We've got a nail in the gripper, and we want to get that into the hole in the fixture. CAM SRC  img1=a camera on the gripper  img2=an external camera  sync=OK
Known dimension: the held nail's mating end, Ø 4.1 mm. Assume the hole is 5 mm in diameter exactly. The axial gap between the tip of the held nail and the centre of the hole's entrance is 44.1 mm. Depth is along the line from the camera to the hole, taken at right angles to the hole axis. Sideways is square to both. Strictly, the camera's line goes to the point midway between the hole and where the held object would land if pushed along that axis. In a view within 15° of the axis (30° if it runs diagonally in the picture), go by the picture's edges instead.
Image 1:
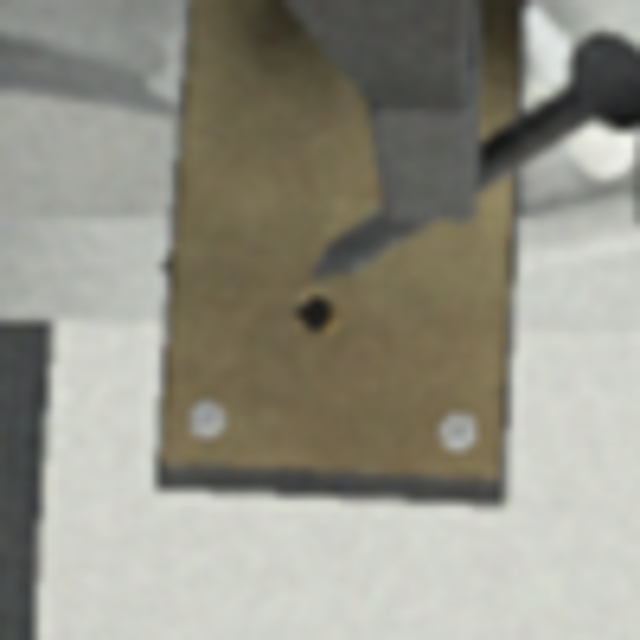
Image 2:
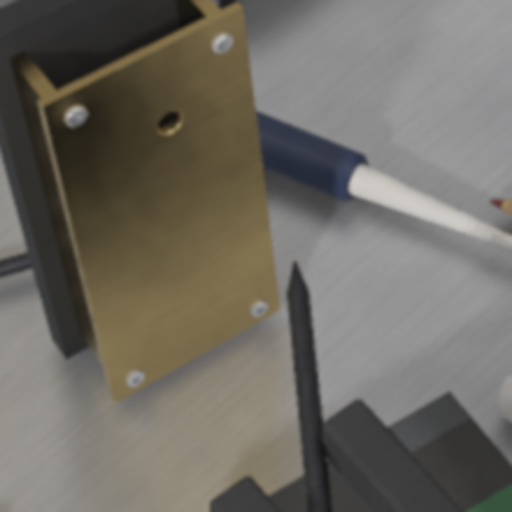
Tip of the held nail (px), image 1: [314, 275]
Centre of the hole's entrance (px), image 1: [317, 312]
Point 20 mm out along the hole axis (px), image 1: [315, 287]
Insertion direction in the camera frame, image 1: [-0.11, 0.08, 0.99]
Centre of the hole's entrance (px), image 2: [170, 122]
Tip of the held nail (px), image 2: [294, 261]
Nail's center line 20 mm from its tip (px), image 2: [305, 366]
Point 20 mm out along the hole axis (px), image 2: [225, 186]
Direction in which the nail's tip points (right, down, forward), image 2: [-0.10, -0.84, 0.54]
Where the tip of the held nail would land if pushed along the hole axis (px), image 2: [167, 114]
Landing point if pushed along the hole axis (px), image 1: [318, 332]
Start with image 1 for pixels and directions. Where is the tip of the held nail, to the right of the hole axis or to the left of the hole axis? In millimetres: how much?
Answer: 0.2 mm right
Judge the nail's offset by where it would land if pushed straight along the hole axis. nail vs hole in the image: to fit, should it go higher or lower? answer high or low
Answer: high
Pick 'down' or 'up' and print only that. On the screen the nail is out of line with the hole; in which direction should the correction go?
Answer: up
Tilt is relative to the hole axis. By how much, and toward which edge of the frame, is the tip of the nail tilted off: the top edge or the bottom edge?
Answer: 10.2° toward the bottom edge
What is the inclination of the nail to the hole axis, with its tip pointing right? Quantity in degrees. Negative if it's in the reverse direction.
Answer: -28.6
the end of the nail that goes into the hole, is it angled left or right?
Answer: left
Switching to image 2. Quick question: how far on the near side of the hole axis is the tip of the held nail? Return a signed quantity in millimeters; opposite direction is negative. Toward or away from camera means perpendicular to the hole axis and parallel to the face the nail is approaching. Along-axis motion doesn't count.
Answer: 2.4
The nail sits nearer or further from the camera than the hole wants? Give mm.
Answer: Nearer, 2.4 mm.
